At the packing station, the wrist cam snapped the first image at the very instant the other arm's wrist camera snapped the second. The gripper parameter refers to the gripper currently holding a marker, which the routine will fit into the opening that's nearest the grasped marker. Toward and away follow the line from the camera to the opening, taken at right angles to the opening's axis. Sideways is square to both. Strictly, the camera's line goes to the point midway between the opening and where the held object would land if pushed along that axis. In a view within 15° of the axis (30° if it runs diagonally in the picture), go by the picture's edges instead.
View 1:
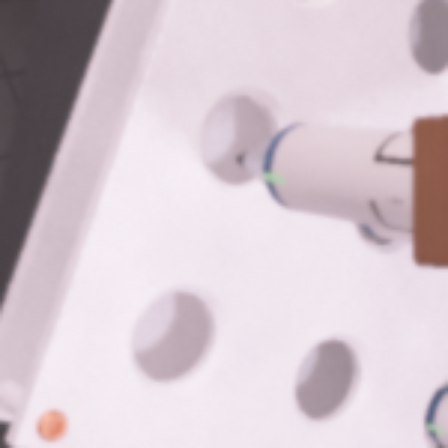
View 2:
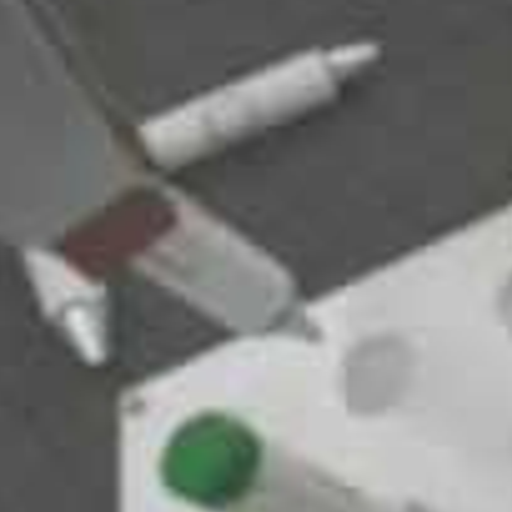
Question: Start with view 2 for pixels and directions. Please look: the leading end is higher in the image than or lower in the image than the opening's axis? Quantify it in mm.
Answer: 0 mm
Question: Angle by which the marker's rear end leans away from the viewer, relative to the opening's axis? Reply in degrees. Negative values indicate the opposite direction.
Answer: 0.0
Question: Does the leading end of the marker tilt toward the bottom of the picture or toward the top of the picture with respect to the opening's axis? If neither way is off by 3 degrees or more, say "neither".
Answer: neither
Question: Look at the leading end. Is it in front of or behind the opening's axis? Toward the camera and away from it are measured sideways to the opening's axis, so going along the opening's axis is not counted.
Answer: Behind
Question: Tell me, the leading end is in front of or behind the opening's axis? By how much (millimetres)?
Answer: 9 mm behind
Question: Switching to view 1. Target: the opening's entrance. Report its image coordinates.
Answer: x=247, y=142
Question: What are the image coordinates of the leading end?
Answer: x=239, y=159
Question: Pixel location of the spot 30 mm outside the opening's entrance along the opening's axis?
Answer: x=336, y=151
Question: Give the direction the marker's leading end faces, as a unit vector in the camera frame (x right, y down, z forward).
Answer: [-0.59, -0.09, 0.80]
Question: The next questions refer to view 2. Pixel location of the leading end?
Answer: x=320, y=340
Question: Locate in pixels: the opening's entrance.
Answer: x=372, y=376
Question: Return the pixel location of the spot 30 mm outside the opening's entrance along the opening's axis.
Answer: x=295, y=324
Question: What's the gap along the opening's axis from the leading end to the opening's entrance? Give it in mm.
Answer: 11 mm
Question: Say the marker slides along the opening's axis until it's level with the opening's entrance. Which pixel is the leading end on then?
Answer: x=348, y=358
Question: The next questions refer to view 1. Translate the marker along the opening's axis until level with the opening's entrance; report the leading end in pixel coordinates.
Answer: x=209, y=155
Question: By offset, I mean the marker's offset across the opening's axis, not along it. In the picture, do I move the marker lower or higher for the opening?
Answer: Move it higher in the picture.
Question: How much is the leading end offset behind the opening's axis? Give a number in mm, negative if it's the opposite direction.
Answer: -9
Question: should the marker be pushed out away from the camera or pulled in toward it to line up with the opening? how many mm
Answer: pushed out away from the camera, 9 mm
